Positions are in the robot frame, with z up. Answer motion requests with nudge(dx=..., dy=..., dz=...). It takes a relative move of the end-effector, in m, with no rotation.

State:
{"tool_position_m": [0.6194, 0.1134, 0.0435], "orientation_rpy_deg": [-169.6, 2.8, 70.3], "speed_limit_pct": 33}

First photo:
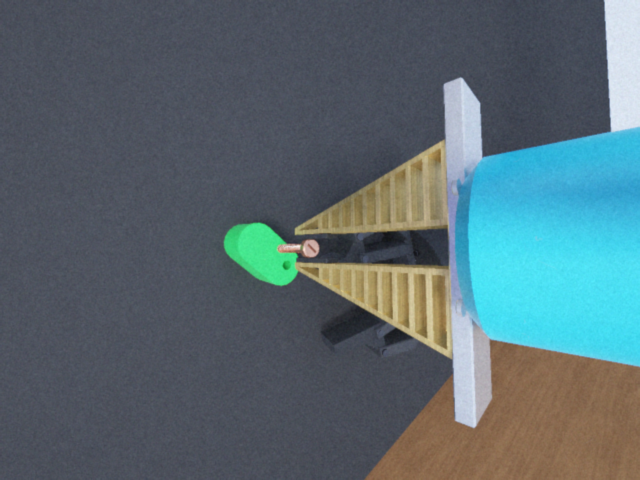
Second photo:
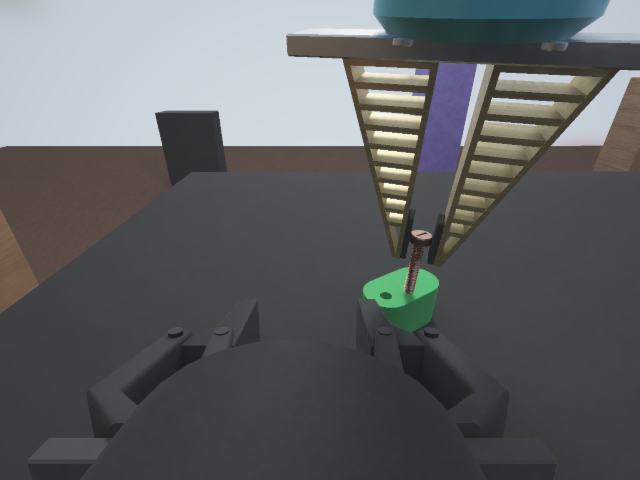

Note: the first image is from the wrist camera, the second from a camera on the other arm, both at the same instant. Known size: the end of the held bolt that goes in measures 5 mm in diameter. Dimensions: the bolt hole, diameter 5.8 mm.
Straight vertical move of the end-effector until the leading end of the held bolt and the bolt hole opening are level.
nudge(dx=0.0000, dy=0.0000, dz=-0.0014)
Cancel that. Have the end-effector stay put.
nudge(dx=0.0000, dy=0.0000, dz=0.0000)
